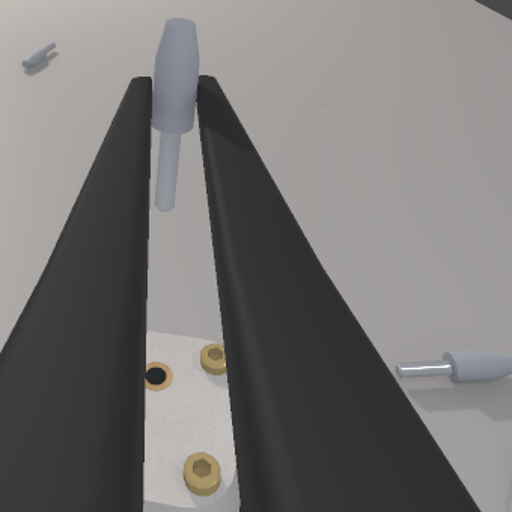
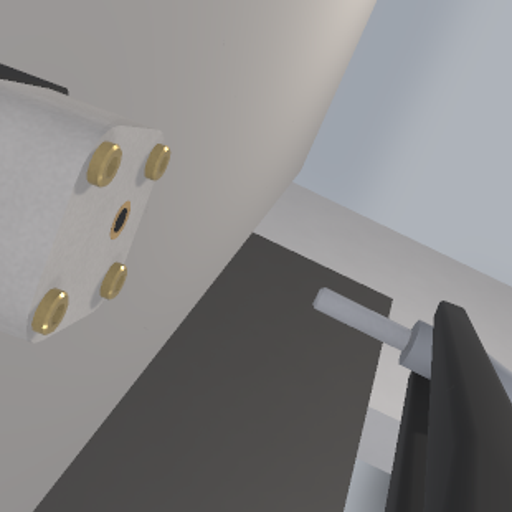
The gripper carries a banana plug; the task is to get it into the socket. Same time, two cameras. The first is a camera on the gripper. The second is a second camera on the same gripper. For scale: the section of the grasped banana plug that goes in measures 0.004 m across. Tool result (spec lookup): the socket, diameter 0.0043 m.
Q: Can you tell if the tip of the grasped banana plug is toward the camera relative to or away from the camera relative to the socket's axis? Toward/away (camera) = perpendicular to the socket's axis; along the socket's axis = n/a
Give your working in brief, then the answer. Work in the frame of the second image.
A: The second image: tip at (316,296), socket at (120,220)
The first image: tip at (164,207), socket at (156,376)
Let g be the gap along the axis, d the offset away from the second image's camera, and s the offset downward in the second image
s ≈ 0.6 mm
In the second image it looks 34.5 mm out along the axis: 0.96 g + 0.28 d = 34.5
In the first image it looks 27.7 mm out along the axis: 0.7 g + 0.65 d - 0.29 s = 27.7
Solving: g = 34.2 mm, d = 6.1 mm
Final answer: away

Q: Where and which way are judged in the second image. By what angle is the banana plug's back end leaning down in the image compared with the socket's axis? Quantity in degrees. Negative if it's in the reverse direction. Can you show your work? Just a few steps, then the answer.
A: Tip at (316,296)
30 mm back along its center line: (470,372)
If it were straight, that would be at (479,356)
The difference has a component of 17.6 px down in the image
At about 5.87 px/mm, that's 17.6 / 5.87 = 3.0 mm
Its back end leans asin(3.0 / 30) = 6° that way, so its tip points up in the image
Final answer: 6

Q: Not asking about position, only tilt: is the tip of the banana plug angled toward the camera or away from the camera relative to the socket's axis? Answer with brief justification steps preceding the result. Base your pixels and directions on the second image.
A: Tip at (316,296)
30 mm back along its center line: (470,372)
If it were straight, that would be at (479,356)
The difference has a component of 1.8 px away from the camera
At about 1.31 px/mm, that's 1.8 / 1.31 = 1.4 mm
Its back end leans asin(1.4 / 30) = 3° that way, so its tip points toward the camera
Final answer: toward
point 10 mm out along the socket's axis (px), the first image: (154,333)
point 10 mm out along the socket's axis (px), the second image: (178,241)
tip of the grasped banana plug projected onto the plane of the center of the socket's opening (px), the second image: (128,226)
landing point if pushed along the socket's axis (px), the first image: (169,355)
